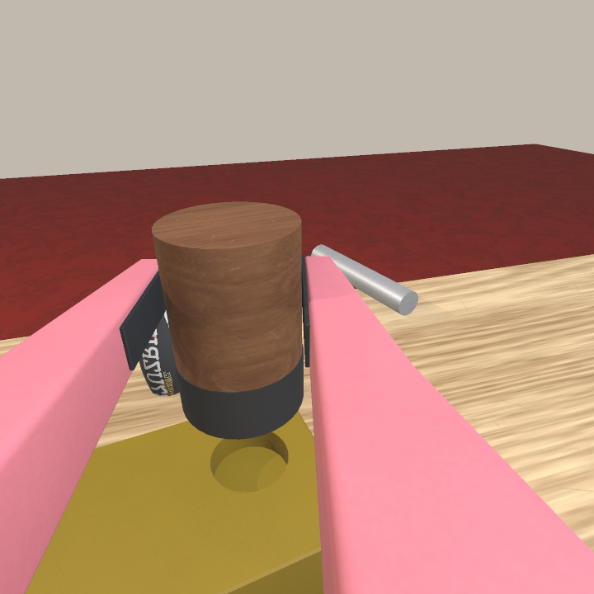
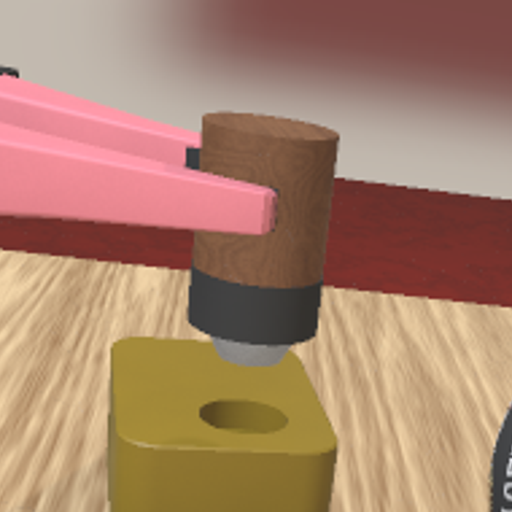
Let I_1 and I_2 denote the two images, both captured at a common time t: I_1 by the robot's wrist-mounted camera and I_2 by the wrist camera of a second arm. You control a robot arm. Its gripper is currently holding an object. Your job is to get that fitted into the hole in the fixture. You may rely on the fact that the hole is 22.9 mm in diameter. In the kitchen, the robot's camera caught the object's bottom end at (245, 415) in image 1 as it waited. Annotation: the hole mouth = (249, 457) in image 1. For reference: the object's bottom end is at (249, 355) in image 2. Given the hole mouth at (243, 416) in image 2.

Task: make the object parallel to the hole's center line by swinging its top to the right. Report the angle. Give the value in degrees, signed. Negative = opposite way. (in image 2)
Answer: 0
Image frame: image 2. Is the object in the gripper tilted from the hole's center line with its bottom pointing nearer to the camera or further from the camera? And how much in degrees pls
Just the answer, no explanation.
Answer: 0°
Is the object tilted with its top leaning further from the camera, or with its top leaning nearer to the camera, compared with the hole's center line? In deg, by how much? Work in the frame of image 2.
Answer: 0°
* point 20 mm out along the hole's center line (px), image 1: (244, 406)
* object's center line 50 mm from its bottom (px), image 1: (230, 246)
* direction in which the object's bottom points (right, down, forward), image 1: [0.02, 0.89, 0.46]
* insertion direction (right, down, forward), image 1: [0.02, 0.89, 0.46]
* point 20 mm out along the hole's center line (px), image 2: (250, 342)
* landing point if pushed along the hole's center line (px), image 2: (243, 416)
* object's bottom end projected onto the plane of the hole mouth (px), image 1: (249, 457)
